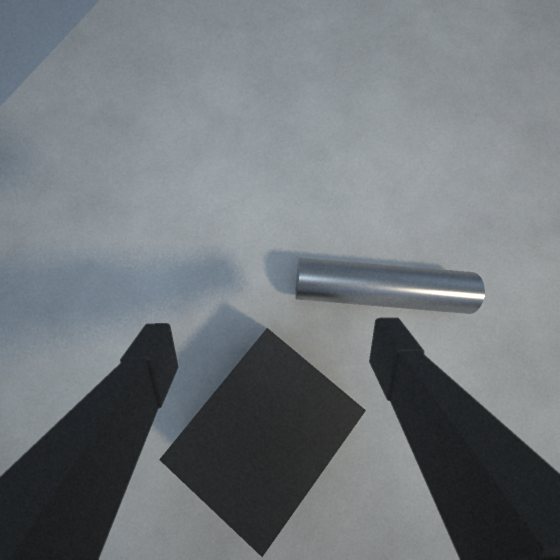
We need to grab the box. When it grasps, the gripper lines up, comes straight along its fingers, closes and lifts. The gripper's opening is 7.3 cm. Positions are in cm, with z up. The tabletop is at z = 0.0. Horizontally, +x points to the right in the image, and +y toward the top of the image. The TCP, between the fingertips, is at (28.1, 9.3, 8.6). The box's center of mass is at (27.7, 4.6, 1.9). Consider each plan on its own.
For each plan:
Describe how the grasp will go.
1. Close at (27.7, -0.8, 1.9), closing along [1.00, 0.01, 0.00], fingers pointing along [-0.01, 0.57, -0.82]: It slips out as the fingers close.
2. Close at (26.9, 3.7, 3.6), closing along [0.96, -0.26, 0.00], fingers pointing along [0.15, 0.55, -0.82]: A finger hits the box on the way in.
